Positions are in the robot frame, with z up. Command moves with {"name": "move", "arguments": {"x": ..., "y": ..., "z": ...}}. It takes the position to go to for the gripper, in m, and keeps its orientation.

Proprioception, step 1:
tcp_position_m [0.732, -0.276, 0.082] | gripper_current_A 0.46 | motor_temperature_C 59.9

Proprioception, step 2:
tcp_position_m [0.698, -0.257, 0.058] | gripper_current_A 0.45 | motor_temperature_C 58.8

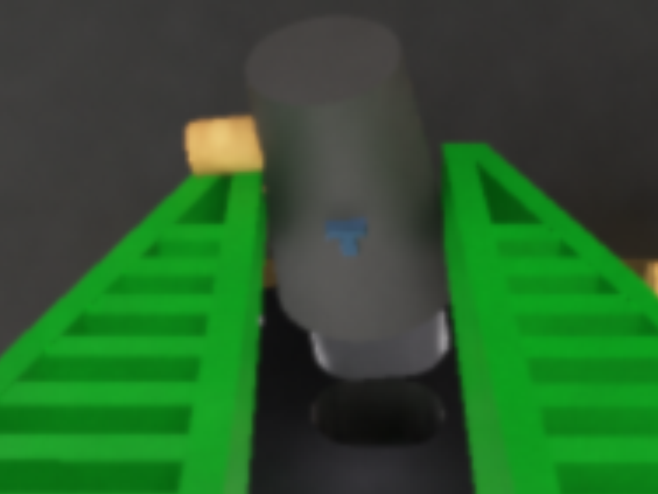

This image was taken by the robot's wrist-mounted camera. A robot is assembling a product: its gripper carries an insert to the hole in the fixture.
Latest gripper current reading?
0.45 A

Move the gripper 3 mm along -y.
{"name": "move", "arguments": {"x": 0.698, "y": -0.260, "z": 0.058}}
